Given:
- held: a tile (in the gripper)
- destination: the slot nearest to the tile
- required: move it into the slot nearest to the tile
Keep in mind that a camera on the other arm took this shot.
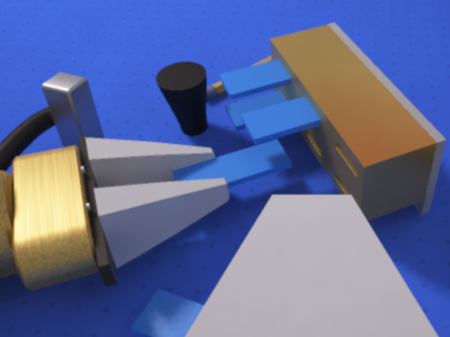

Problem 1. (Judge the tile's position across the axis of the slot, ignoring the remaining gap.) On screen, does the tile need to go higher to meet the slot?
Yes
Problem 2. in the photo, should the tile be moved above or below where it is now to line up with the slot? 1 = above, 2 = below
1
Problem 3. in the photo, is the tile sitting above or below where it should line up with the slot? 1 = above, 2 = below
2
